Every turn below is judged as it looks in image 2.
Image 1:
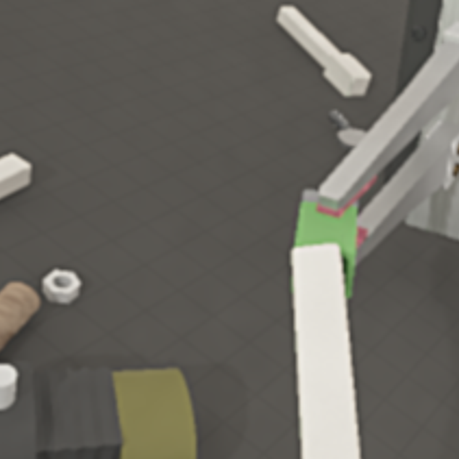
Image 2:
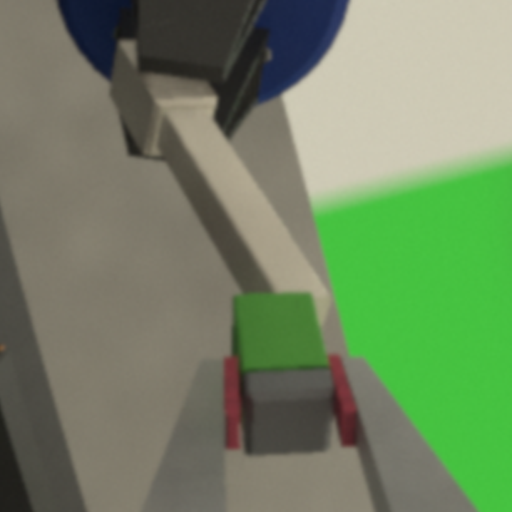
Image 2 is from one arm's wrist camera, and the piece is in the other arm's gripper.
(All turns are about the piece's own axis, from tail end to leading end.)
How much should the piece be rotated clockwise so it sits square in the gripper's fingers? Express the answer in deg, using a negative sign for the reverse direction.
-1
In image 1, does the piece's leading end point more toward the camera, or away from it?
Away
